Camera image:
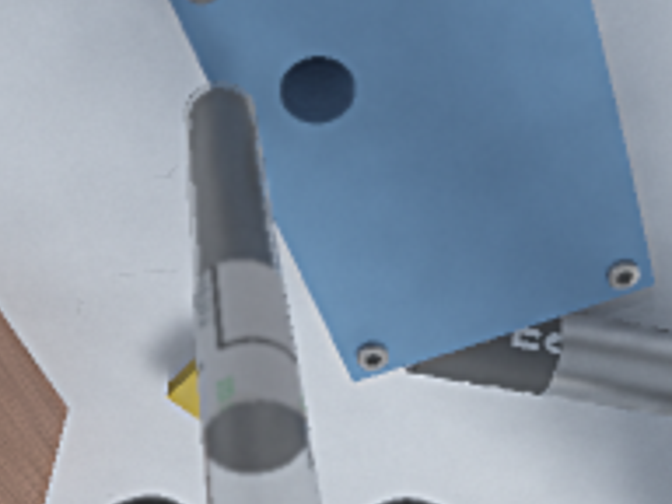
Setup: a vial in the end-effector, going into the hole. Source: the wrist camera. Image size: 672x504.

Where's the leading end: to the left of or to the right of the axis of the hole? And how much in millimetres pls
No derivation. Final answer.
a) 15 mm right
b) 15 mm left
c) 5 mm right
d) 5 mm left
b
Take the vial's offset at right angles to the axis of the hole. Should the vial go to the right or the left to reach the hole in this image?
The right
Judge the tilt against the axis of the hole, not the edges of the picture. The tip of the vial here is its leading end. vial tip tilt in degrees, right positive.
-4
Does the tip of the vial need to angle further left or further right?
Further right
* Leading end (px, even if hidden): x=219, y=109
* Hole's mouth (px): x=317, y=90
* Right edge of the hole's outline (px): x=355, y=88
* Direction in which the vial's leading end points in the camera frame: [-0.14, -0.58, 0.80]
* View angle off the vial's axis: 29 degrees
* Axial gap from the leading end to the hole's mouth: 4 mm
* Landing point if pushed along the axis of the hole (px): x=220, y=97
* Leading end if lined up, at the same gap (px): x=319, y=102
